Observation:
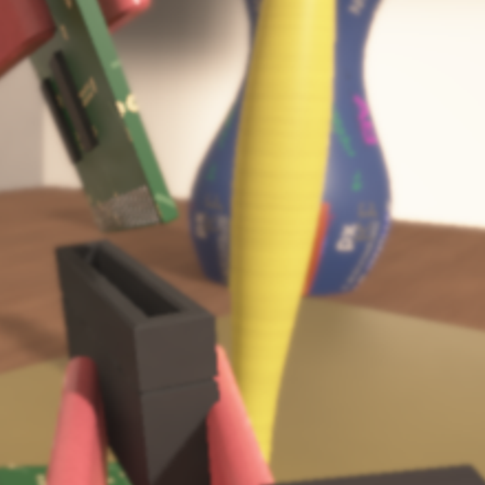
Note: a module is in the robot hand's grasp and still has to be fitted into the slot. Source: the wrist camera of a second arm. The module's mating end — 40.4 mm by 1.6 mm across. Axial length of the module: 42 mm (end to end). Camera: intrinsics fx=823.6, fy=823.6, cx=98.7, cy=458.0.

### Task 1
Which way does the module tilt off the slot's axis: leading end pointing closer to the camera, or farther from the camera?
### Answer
closer
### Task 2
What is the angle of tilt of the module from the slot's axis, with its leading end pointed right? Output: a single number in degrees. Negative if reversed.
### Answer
17
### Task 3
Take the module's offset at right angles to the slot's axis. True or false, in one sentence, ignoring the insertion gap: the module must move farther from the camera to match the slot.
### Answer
True, it must move farther from the camera.
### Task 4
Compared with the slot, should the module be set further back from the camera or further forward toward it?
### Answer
Further back
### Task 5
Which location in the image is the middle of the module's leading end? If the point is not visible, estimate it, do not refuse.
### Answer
(133, 227)
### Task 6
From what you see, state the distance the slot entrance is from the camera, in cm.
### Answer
10.7 cm
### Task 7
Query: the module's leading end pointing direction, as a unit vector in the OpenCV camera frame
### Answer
[0.40, 0.88, 0.28]
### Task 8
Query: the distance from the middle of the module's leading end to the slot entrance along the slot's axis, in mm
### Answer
5.9
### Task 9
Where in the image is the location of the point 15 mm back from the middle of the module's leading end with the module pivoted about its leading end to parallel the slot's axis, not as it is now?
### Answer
(120, 92)
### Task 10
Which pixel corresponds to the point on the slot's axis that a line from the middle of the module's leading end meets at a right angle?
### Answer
(113, 225)
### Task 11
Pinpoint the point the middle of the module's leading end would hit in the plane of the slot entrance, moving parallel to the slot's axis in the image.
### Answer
(137, 276)
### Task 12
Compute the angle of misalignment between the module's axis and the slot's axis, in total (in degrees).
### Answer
18
